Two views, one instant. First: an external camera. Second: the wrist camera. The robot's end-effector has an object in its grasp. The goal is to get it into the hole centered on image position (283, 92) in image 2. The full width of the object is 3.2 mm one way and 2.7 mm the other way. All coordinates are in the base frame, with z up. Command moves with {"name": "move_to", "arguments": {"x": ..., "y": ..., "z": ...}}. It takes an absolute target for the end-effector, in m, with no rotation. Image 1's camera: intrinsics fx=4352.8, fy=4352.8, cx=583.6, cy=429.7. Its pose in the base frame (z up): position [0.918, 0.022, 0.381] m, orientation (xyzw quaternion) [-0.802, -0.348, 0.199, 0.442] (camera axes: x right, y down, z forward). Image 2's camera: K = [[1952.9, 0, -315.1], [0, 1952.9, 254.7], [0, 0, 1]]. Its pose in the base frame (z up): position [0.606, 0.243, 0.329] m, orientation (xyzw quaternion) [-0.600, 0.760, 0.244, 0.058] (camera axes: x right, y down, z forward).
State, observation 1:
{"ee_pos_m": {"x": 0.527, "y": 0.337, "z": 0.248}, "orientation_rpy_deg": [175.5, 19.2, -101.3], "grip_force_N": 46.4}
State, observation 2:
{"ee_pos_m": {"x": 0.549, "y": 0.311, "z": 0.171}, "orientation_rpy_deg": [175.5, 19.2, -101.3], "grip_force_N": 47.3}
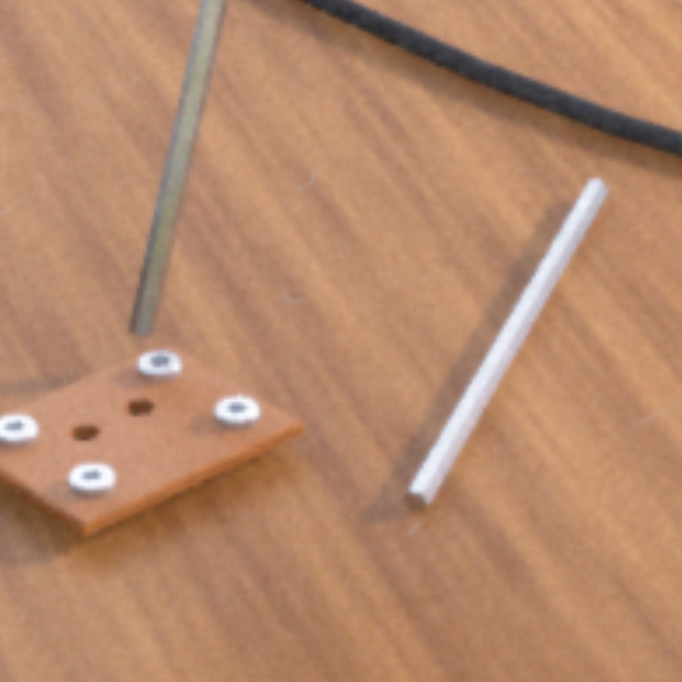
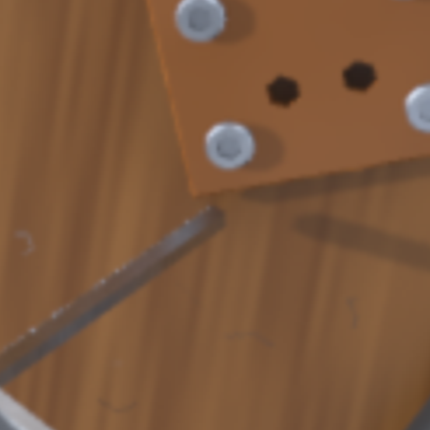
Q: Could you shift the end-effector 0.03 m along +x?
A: {"name": "move_to", "arguments": {"x": 0.579, "y": 0.311, "z": 0.171}}
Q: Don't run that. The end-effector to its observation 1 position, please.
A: {"name": "move_to", "arguments": {"x": 0.527, "y": 0.337, "z": 0.248}}
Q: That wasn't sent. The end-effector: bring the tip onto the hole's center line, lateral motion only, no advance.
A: {"name": "move_to", "arguments": {"x": 0.561, "y": 0.301, "z": 0.171}}
